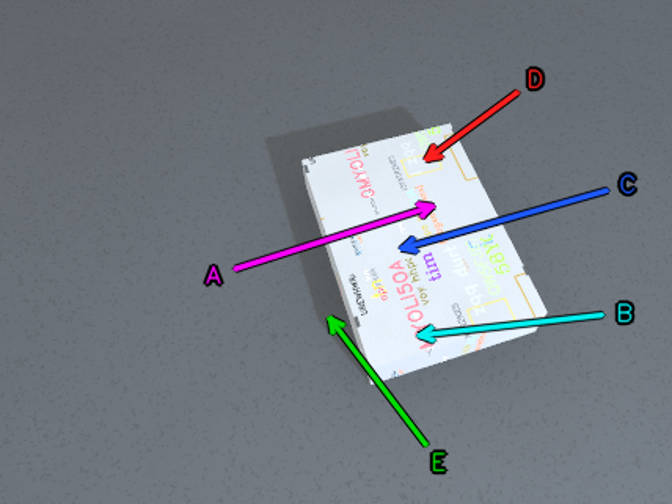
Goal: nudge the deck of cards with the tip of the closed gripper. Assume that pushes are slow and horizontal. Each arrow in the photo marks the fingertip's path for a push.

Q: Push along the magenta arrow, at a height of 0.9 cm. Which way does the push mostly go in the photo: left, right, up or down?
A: right

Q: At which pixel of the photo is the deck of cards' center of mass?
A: [413, 242]

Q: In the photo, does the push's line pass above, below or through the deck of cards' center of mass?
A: Above it

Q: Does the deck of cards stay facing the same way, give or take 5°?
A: No.
